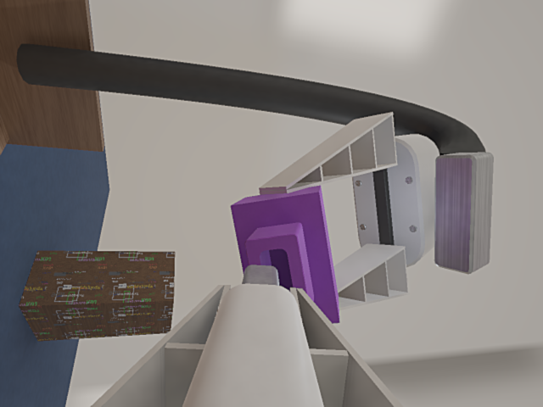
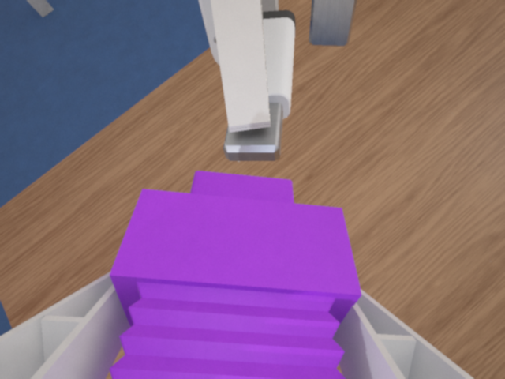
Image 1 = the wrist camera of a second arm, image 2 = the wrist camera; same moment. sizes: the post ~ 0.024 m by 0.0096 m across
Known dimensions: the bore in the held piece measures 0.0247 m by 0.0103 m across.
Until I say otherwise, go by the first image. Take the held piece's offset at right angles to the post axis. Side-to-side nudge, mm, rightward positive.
-6 mm

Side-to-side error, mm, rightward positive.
6 mm

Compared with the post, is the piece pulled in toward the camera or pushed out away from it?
Pushed out

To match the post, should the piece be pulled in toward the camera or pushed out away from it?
Pulled in

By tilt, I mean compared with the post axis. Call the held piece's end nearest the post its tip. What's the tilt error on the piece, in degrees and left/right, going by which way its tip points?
10.7° left

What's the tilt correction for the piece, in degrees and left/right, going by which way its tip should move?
10.7° right

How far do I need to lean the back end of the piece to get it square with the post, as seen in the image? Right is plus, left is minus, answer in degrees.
-10.7°

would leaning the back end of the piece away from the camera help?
yes

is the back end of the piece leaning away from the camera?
no

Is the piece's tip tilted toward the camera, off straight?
No.
